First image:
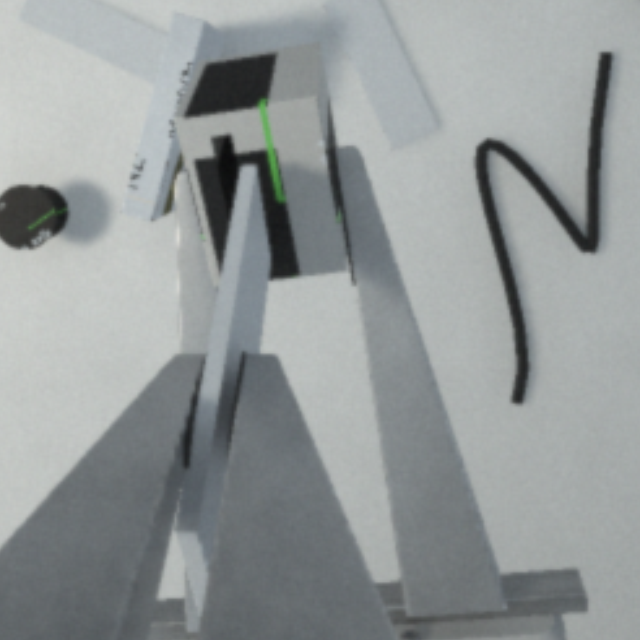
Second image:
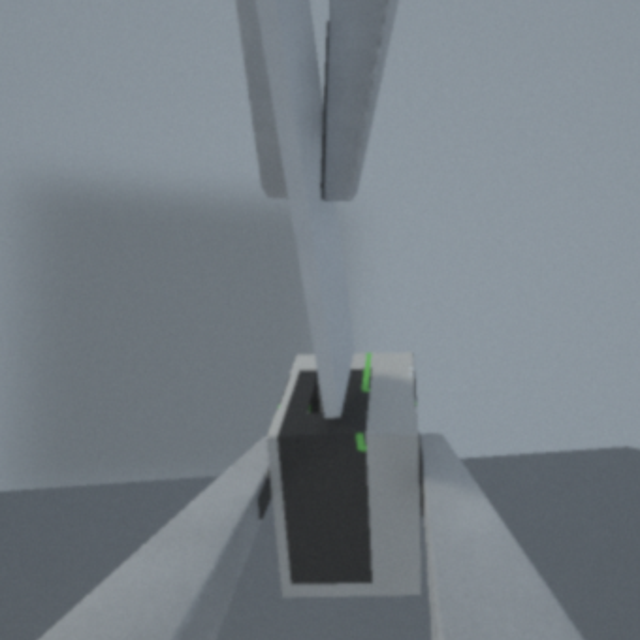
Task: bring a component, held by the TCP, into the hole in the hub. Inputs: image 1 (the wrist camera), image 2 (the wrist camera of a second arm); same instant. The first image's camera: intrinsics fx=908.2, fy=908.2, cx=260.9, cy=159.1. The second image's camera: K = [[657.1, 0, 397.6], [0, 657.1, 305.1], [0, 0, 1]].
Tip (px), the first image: x=256, y=214
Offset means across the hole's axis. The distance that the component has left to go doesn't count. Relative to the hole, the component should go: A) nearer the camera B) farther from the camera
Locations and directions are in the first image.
A
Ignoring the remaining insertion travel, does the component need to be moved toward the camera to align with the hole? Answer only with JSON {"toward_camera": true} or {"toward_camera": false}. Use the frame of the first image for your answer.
{"toward_camera": true}
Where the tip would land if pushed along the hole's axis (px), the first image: x=257, y=207
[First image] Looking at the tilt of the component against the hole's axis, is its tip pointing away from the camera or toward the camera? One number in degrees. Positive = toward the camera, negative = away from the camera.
+11.2
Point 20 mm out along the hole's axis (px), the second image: x=318, y=307
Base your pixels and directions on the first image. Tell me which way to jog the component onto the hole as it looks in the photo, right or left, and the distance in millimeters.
Left, 6.0 millimeters
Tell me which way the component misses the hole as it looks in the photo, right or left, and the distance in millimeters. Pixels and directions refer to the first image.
Right, 6.0 millimeters
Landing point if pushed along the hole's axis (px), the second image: x=341, y=393
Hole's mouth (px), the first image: x=233, y=192
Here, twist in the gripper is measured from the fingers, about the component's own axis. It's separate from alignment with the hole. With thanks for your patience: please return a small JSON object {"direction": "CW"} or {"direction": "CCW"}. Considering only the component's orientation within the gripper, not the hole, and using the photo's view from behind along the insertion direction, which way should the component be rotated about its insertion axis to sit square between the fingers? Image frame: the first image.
{"direction": "CW"}
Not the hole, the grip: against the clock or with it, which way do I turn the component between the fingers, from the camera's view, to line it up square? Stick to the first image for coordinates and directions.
with
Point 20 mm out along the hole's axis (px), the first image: x=223, y=234
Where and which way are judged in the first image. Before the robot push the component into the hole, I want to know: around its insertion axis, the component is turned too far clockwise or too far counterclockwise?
Too far clockwise
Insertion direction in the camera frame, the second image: [0.02, 0.94, 0.33]
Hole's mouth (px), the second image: x=323, y=385
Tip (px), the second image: x=341, y=381
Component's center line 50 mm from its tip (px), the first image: x=231, y=387
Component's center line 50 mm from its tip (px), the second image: x=311, y=177
